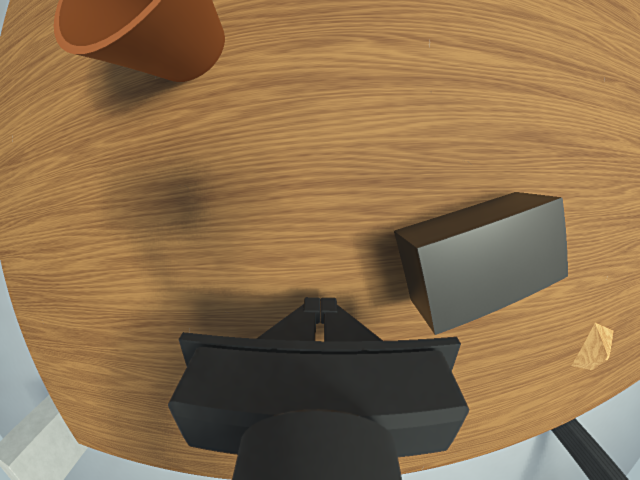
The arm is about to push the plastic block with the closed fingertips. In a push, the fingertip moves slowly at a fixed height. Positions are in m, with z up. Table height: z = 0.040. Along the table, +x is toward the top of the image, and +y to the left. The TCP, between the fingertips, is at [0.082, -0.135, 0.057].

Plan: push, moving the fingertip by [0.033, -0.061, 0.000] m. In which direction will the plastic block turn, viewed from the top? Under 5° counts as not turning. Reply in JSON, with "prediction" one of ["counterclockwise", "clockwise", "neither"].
{"prediction": "clockwise"}

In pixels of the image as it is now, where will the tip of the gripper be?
[433, 244]

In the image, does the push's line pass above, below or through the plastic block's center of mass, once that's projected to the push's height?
Above it
